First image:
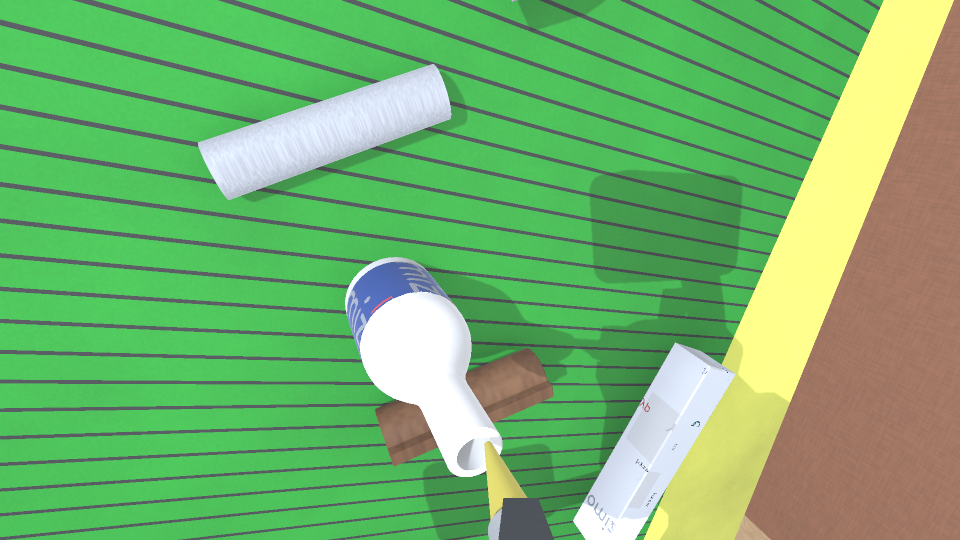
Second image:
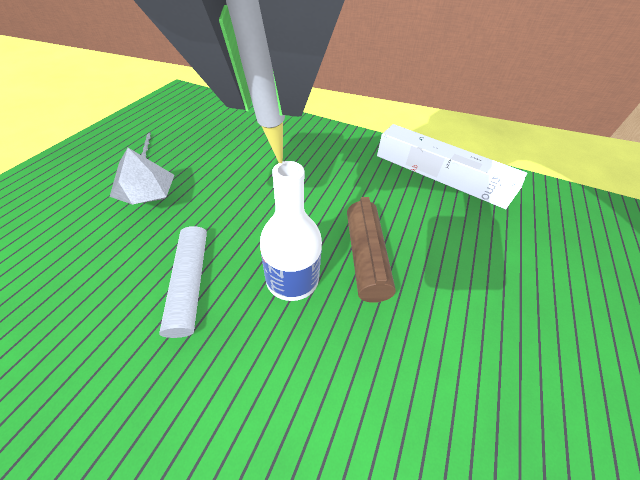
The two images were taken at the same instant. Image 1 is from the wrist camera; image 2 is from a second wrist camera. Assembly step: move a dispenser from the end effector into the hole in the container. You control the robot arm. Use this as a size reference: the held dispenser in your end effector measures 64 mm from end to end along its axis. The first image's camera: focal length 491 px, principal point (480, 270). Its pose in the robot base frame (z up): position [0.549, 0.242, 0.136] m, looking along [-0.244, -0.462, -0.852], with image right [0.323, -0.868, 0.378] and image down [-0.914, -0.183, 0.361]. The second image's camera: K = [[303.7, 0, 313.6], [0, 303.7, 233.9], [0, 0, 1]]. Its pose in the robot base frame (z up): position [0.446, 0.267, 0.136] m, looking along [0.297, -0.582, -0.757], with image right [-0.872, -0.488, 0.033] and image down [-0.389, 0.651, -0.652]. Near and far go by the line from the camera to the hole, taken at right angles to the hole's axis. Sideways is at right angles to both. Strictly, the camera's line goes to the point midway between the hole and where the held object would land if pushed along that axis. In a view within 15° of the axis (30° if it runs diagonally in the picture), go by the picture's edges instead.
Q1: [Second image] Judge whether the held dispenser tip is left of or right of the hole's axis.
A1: left

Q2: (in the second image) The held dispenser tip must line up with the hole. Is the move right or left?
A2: right

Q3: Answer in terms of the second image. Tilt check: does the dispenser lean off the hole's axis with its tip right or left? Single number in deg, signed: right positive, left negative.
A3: +6

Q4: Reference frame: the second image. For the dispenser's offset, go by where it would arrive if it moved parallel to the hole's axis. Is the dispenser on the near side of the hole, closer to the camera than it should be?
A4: No

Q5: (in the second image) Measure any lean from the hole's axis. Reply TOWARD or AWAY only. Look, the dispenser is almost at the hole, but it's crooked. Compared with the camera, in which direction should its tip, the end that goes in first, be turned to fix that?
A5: TOWARD

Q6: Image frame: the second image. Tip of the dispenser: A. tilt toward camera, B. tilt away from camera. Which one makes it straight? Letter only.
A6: A

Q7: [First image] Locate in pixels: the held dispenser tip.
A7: (487, 444)

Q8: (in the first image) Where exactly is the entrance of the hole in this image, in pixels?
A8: (475, 454)

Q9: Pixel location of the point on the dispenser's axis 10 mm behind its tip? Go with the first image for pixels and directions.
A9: (501, 483)

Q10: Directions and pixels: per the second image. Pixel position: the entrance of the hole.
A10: (288, 169)

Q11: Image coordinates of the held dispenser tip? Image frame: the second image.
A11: (280, 162)

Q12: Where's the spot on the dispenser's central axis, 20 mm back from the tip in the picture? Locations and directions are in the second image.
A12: (270, 114)

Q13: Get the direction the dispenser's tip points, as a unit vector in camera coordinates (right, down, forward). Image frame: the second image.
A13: [0.06, 0.52, 0.85]

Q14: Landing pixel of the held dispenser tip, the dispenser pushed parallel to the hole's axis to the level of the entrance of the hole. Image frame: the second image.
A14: (280, 165)

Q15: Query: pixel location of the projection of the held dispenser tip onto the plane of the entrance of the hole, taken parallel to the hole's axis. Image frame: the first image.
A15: (484, 438)
